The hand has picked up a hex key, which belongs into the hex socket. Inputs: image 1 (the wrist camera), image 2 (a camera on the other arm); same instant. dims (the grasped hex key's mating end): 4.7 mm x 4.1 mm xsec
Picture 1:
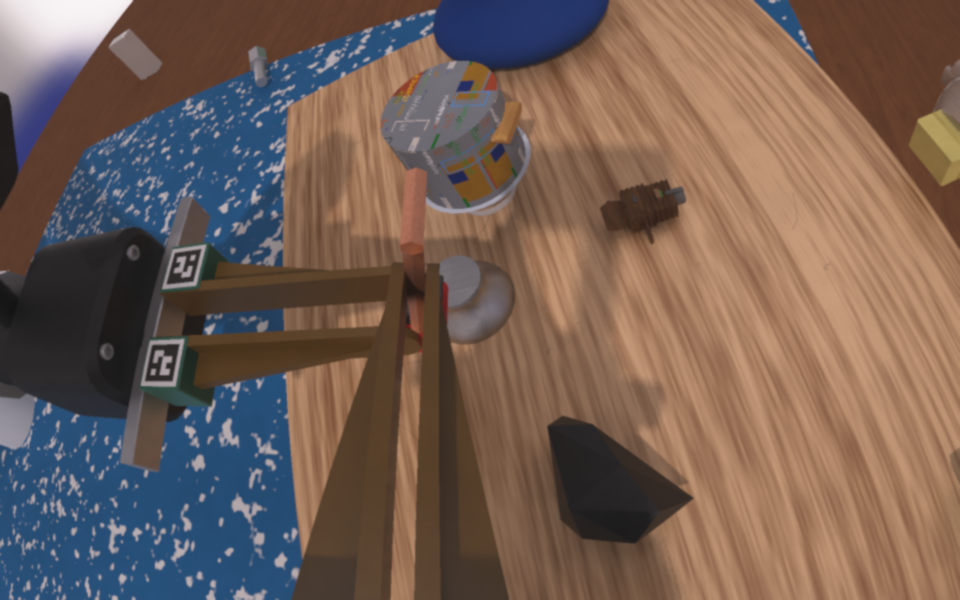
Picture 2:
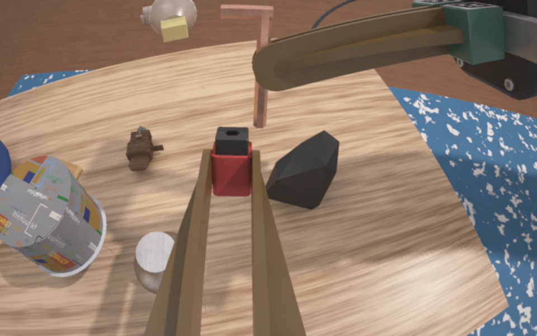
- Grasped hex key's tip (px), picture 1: [419, 325]
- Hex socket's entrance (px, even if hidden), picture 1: [421, 293]
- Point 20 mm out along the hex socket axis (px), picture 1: [420, 255]
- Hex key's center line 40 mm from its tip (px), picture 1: [412, 240]
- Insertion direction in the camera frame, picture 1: [-0.08, 0.42, 0.90]
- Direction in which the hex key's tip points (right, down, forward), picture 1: [-0.06, 0.43, 0.90]
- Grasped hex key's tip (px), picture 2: [259, 126]
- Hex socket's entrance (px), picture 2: [232, 132]
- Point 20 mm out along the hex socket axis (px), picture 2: [233, 79]
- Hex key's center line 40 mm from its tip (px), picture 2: [265, 15]
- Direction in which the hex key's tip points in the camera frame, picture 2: [-0.06, 0.85, 0.53]
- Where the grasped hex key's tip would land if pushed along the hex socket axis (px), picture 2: [259, 132]
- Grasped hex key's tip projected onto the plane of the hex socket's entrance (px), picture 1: [420, 329]

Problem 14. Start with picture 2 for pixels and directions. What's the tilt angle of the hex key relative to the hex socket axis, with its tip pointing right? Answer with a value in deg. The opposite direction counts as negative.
0

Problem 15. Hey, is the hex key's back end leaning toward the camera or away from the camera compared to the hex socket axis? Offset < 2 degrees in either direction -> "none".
none

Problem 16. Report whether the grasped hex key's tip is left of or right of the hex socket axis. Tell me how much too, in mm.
Right, 9.9 mm

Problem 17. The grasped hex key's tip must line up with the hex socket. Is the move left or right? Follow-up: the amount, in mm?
Left, 9.9 mm
